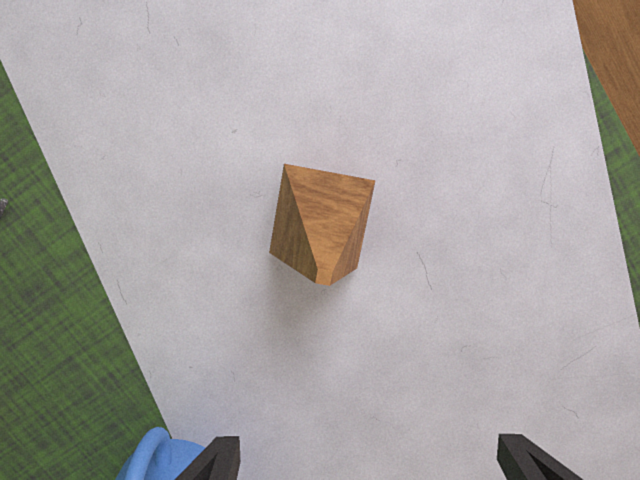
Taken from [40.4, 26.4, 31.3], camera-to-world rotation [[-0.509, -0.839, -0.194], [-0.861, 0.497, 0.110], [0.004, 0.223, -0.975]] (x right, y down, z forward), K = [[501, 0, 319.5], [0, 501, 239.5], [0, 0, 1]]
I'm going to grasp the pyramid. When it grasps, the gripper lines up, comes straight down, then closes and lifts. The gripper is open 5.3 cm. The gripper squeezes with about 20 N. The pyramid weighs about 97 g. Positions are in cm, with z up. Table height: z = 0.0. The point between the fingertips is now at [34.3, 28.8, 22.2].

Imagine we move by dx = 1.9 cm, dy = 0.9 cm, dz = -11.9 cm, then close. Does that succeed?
Yes

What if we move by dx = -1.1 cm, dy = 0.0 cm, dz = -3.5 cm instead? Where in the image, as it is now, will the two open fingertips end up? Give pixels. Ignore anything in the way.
[279, 400] and [470, 398]
